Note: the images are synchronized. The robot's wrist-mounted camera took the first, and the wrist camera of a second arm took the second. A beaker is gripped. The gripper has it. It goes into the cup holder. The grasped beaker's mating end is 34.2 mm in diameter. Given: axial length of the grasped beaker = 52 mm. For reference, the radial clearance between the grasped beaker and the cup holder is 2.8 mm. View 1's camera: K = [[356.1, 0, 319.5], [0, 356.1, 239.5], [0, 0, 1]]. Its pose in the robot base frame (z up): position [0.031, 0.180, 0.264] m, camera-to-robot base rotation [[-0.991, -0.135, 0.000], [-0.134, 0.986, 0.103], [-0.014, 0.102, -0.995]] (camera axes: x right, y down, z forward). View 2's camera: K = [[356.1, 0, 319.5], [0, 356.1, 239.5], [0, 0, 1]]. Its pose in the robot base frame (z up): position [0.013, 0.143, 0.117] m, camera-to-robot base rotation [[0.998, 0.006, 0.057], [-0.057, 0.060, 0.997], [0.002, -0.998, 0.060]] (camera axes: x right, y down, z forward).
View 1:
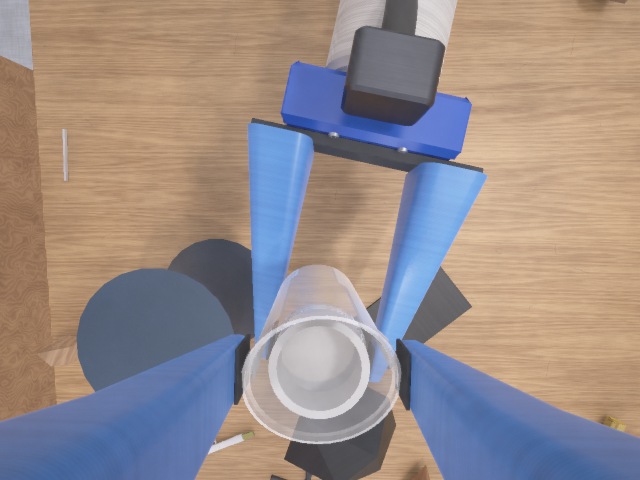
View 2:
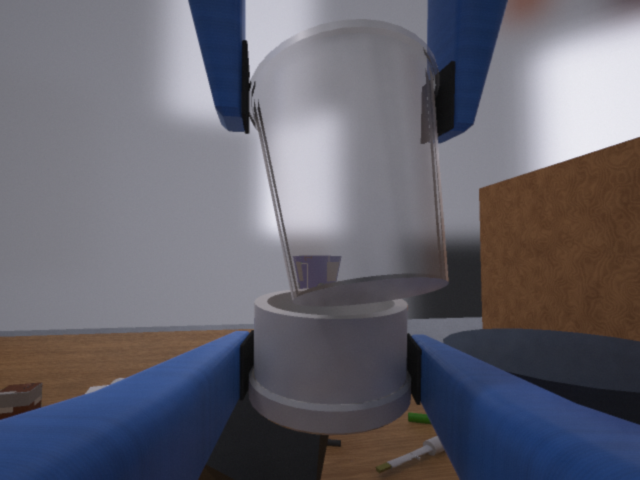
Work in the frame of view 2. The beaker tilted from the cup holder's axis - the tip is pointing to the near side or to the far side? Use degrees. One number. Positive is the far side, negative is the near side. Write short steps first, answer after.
If it were straight, the beaker would be seen about 80° from end-on
It's seen about 98° from end-on
Its rear end leans 98 - 80 = 18° to the far side, so its tip points to the near side
Answer: -18

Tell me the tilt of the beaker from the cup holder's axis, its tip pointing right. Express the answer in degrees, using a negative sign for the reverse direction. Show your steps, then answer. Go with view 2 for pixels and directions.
Tip at (368, 294)
50 mm back along its center line: (342, 107)
If it were straight, that would be at (373, 67)
The difference has a component of 28.3 px left
At about 4.14 px/mm, that's 28.3 / 4.14 = 6.8 mm
Its rear end leans asin(6.8 / 50) = 8° that way, so its tip points right
Answer: 8

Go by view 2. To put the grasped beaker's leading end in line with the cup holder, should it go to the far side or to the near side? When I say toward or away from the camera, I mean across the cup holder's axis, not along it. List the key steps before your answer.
View 2: tip at (368, 294), cup holder at (330, 300)
View 1: tip at (316, 299), cup holder at (319, 368)
Let g be the gap along the axis, d the offset away from view 2's camera, and s the offset to the right in view 2
s ≈ 10.0 mm
In view 2 it looks 1.5 mm out along the axis: 0.98 g + 0.19 d - 0.01 s = 1.5
In view 1 it looks -28.8 mm out along the axis: 0.35 g + 0.91 d - 0.22 s = -28.8
Solving: g = 7.9 mm, d = -32.3 mm
Answer: Far side

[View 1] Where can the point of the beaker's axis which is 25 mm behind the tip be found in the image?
(318, 333)

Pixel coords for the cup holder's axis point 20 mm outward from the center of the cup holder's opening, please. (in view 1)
(318, 386)

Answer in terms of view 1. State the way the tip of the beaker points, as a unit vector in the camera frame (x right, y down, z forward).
[-0.04, -0.35, 0.93]

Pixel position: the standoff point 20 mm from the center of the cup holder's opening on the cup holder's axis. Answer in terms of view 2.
(331, 237)

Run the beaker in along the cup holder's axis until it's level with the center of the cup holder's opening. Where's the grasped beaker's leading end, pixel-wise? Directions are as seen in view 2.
(368, 329)

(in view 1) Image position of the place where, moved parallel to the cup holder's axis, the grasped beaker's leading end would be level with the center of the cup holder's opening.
(317, 296)
